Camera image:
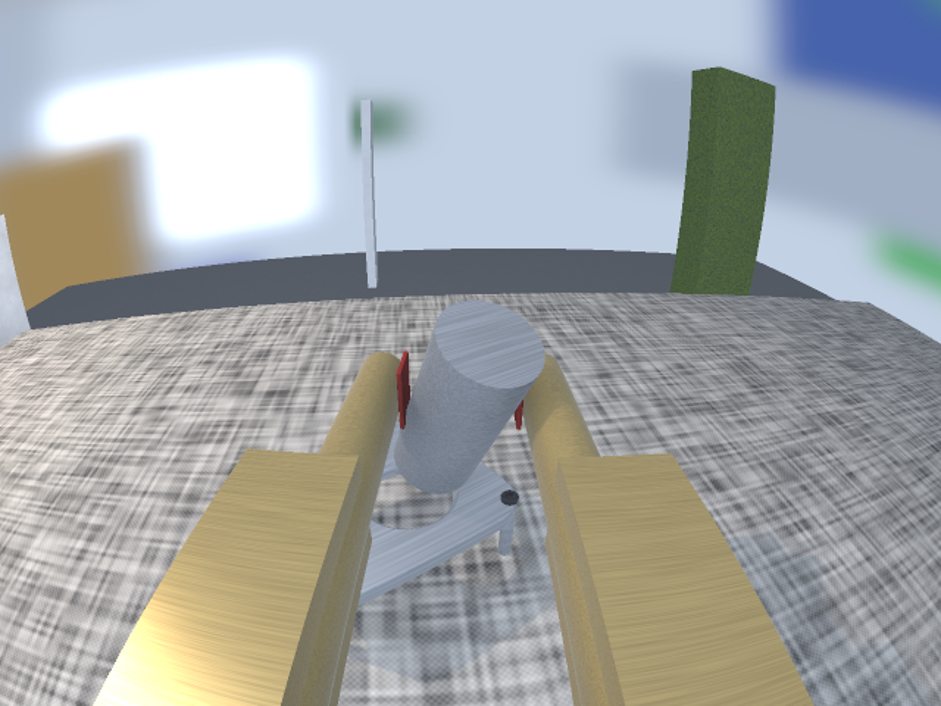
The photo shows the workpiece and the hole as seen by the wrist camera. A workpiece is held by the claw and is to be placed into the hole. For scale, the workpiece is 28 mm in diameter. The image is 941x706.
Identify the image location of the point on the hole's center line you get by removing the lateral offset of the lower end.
[404, 462]
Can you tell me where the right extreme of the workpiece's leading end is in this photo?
[473, 457]
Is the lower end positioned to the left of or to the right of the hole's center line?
Right
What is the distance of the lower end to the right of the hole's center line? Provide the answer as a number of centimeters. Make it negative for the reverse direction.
1.02
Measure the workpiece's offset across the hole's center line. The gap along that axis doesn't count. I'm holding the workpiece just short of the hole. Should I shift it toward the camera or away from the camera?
I should shift it toward the camera.
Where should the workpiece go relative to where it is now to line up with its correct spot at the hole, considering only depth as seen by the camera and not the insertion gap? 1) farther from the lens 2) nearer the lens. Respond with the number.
2
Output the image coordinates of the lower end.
[434, 456]
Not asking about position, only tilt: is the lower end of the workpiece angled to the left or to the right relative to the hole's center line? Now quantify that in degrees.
Left, 13°
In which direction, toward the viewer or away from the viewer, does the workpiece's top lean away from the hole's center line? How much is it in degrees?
Toward, 24°
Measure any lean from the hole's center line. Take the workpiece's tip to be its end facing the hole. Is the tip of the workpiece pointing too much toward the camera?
No
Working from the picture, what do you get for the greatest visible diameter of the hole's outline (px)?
91 px
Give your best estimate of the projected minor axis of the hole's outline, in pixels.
62 px
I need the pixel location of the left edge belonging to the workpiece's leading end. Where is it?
[394, 454]
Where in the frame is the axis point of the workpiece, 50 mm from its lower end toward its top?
[479, 366]
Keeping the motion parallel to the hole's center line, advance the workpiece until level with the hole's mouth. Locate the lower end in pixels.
[435, 485]
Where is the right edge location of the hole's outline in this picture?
[452, 489]
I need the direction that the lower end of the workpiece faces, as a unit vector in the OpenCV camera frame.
[-0.29, 0.62, 0.73]
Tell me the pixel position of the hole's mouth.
[407, 491]
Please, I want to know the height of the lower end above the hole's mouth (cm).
1.39 cm
